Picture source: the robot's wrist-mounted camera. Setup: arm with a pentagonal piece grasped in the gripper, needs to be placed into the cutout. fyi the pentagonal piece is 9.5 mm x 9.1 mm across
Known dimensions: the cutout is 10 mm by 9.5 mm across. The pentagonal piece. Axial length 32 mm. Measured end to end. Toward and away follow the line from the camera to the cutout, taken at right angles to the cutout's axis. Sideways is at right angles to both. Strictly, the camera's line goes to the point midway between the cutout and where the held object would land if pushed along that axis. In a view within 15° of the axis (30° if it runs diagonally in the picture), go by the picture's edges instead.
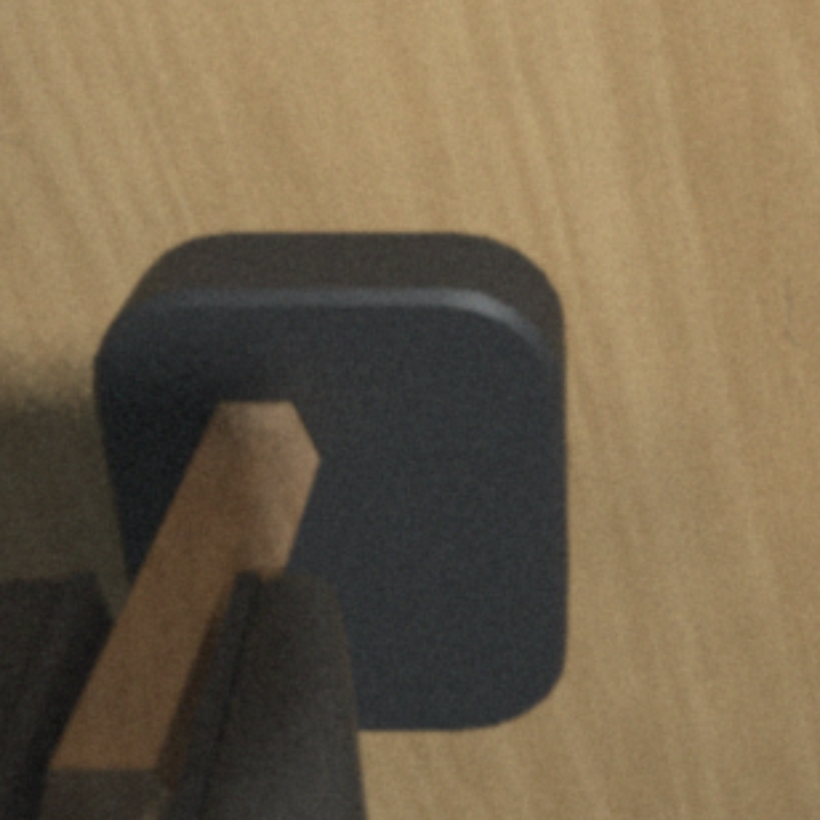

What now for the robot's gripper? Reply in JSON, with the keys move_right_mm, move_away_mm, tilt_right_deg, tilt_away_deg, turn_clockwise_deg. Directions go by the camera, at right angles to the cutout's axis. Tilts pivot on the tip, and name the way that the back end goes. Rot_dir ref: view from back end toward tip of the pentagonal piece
{"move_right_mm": 0.0, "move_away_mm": 0.1, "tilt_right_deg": 0, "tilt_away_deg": 0, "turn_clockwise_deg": 0}
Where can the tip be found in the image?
[260, 443]
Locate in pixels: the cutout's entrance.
[261, 442]
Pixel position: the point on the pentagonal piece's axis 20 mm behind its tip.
[180, 645]
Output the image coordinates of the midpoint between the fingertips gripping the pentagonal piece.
[179, 606]
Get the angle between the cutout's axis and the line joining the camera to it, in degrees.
42
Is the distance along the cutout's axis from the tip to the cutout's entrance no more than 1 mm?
Yes
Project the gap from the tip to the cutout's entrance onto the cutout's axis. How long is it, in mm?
0.2 mm
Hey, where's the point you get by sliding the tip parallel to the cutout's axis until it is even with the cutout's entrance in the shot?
[261, 442]
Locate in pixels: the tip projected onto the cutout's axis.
[260, 444]
